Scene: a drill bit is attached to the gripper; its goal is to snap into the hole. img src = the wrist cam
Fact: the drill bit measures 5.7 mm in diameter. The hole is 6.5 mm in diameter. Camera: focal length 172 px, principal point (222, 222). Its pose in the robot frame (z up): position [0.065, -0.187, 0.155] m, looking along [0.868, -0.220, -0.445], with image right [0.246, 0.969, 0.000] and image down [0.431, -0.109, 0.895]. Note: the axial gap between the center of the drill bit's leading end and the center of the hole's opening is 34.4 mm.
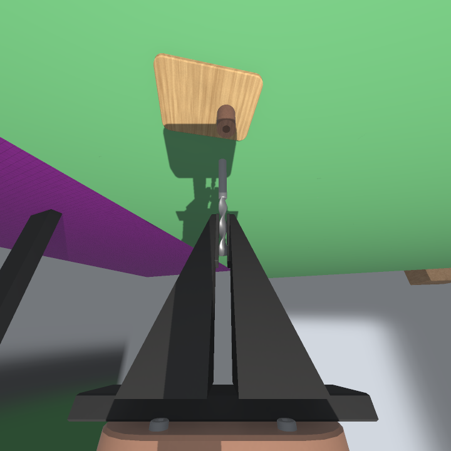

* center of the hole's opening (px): (226, 129)
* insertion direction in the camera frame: [0.00, -0.90, 0.45]
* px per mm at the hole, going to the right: 1.2
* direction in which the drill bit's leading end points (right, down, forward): [-0.01, -0.95, 0.32]
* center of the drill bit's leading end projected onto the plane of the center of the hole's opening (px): (222, 129)
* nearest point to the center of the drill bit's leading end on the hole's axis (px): (226, 160)
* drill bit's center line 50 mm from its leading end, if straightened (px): (222, 222)
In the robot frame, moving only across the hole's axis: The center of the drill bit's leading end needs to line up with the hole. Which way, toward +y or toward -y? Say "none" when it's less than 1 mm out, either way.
+y
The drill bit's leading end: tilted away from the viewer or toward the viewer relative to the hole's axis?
toward
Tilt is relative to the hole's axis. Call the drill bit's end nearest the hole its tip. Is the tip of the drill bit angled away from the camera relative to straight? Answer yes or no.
no
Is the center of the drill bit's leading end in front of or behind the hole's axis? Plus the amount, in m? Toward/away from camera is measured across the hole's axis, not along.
0.000 m
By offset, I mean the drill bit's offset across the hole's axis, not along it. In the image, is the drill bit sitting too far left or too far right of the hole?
Left
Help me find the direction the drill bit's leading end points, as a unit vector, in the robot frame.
[-0.13, 0.03, -0.99]
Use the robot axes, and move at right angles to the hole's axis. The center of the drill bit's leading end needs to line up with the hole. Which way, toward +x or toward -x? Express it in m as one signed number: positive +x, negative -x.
0.000
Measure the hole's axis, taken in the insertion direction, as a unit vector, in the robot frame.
[0.00, 0.00, -1.00]
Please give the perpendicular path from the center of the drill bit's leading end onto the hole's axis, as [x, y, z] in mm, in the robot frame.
[0.3, 3.1, 0.0]
